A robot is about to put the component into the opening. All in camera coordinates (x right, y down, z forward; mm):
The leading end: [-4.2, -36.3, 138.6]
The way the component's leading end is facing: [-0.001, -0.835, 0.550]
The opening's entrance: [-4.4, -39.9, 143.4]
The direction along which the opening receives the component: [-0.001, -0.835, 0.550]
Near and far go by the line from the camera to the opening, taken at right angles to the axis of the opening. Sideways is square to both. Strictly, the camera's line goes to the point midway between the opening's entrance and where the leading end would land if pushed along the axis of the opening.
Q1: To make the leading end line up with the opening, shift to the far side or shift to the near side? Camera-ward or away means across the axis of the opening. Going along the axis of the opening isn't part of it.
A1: far side
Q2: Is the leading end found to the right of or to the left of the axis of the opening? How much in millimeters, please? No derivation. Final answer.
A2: 0.1 mm right
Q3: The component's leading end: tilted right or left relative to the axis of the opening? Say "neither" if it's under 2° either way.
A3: neither
